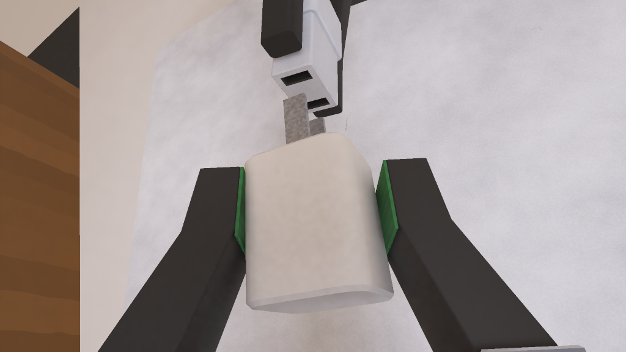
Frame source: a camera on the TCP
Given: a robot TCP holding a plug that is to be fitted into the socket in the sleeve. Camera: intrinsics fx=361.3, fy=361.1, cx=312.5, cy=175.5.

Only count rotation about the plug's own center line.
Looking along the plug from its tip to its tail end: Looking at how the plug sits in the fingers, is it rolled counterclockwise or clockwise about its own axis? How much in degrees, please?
Clockwise, 23°
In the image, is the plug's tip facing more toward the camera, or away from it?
Away
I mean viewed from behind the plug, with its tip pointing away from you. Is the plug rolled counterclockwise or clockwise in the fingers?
Counterclockwise
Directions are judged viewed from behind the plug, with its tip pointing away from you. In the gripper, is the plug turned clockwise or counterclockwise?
Counterclockwise
